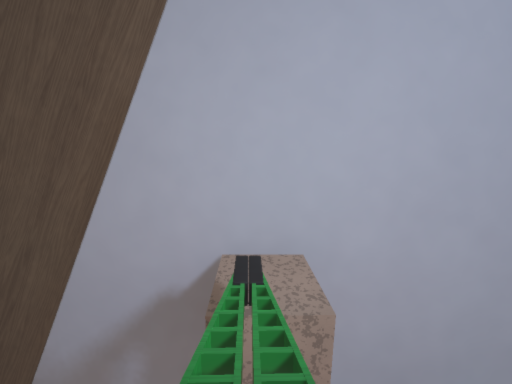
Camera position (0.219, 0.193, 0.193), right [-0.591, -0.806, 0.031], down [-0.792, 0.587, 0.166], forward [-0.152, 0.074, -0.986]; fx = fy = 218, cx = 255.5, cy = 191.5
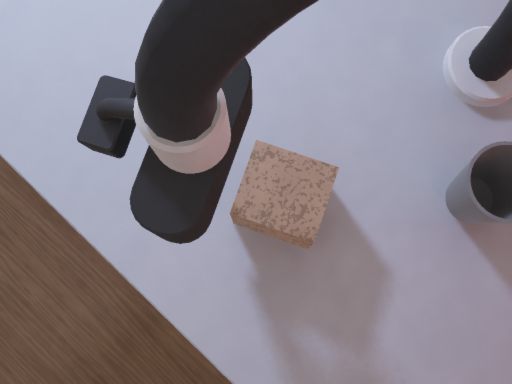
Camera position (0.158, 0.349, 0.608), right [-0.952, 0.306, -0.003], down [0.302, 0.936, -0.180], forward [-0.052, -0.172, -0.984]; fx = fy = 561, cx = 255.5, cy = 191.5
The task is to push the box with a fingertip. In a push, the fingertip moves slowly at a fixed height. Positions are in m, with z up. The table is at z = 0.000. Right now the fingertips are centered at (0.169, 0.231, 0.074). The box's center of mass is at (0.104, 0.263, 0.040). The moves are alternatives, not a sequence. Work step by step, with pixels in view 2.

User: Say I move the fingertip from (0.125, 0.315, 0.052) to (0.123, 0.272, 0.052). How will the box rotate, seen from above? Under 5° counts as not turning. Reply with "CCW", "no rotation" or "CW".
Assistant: Center of mass: (283, 197)
Path: (279, 250) to (268, 209)
Looking along the push, its line passes 0.019 m left of the center of mass.
Pushing on the left turns it clockwise.
Answer: CW

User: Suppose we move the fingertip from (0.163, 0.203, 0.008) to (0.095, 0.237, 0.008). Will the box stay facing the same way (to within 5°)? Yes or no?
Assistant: Center of mass: (283, 197)
Path: (213, 166) to (282, 177)
Looking along the push, its line passes 0.028 m left of the center of mass.
Pushing on the left turns it clockwise.
Answer: No

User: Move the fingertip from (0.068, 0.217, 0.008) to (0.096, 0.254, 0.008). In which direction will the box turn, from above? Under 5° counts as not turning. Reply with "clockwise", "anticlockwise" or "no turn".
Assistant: Center of mass: (283, 197)
Path: (299, 152) to (285, 191)
The line of the push goes through the center of mass.
That leaves almost no lever to turn it.
Answer: no turn

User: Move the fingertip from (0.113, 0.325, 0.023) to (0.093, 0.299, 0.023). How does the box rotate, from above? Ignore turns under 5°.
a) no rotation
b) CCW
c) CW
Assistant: Center of mass: (283, 197)
Path: (292, 258) to (302, 229)
Looking along the push, its line passes 0.029 m right of the center of mass.
Pushing on the right turns it counterclockwise.
Answer: b

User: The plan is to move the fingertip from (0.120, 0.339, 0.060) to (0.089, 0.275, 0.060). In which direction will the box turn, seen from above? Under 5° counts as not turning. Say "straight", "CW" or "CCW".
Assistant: Center of mass: (283, 197)
Path: (292, 272) to (301, 200)
Looking along the push, its line passes 0.018 m right of the center of mass.
Pushing on the right turns it counterclockwise.
Answer: CCW
